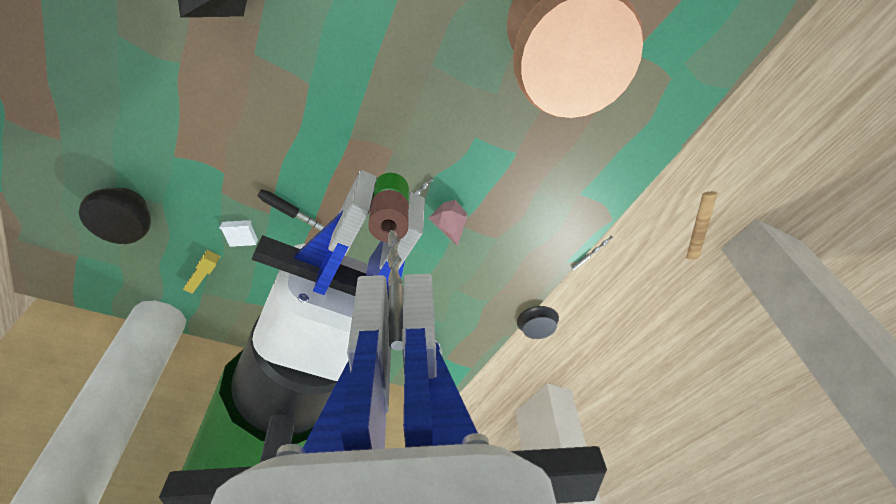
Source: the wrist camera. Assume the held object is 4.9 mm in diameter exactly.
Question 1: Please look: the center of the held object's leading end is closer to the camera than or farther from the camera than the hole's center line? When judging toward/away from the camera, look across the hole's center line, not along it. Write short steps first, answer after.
Leading end at (394, 234), hole at (388, 226)
Gap along the axis ≈ 10.3 mm
Pushed straight in, it lands at (394, 220)
Its miss has a component of 6.5 px closer to the camera
Scale that way ≈ 2.09 px/mm
Offset = 6.5 / 2.09 = 3.1 mm
Answer: closer
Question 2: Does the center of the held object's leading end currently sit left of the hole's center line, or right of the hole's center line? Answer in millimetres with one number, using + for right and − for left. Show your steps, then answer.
Leading end at (394, 234), hole at (388, 226)
Gap along the axis ≈ 10.3 mm
Pushed straight in, it lands at (394, 220)
Its miss has a component of 6.0 px right
Scale that way ≈ 2.51 px/mm
Offset = 6.0 / 2.51 = 2.4 mm
Answer: 2.4
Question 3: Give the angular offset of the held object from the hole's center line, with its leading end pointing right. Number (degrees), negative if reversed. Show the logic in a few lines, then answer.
Leading end at (394, 234)
50 mm back along its center line: (397, 328)
If it were straight, that would be at (389, 330)
The difference has a component of 7.8 px right
At about 3.41 px/mm, that's 7.8 / 3.41 = 2.3 mm
Its back end leans asin(2.3 / 50) = 3° that way, so its leading end points left
Answer: -3
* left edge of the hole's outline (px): (380, 225)
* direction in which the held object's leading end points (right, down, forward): [-0.11, -0.58, 0.80]
